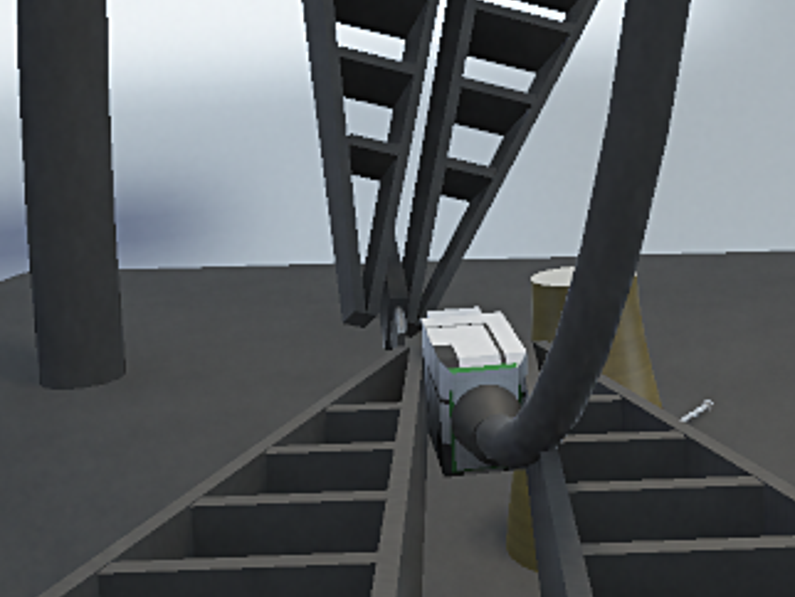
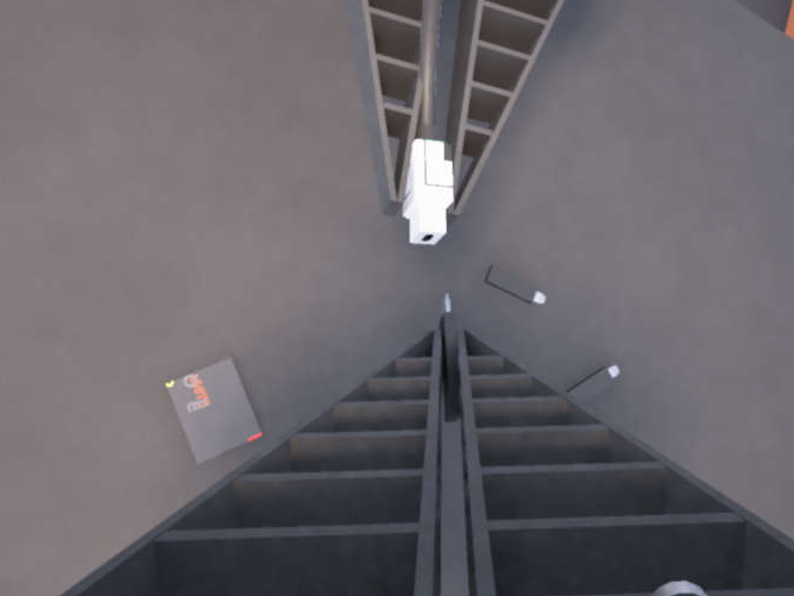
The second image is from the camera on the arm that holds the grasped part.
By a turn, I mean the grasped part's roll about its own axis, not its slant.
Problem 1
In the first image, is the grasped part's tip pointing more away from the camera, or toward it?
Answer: Toward
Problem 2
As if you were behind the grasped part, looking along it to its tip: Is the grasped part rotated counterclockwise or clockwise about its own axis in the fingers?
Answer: Clockwise
